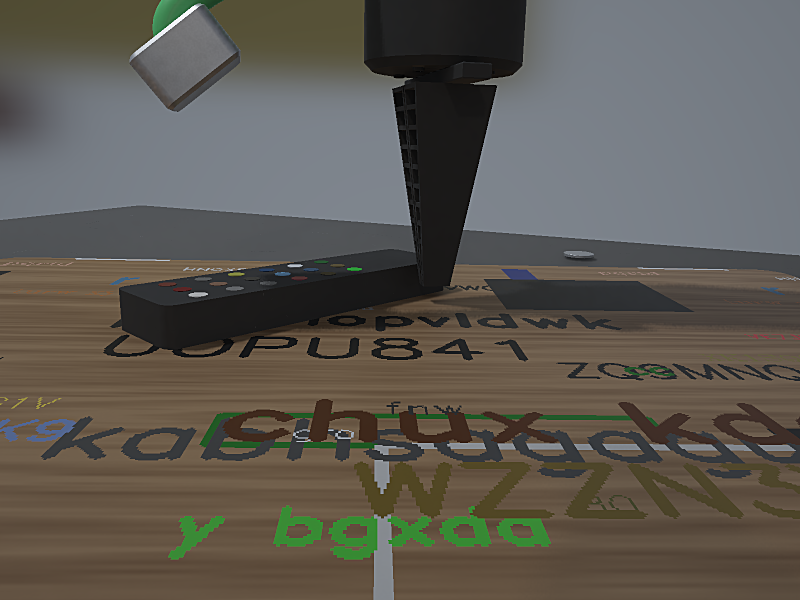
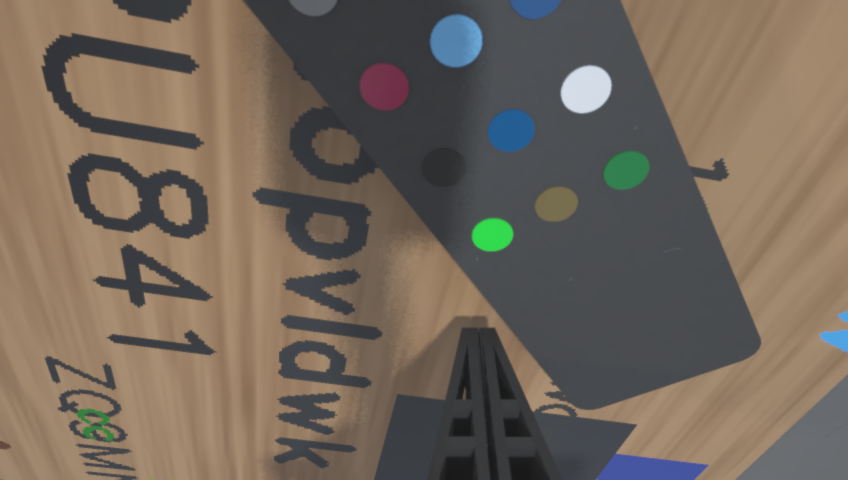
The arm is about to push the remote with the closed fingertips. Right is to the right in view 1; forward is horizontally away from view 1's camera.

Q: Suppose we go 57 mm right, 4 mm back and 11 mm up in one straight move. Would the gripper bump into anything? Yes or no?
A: No
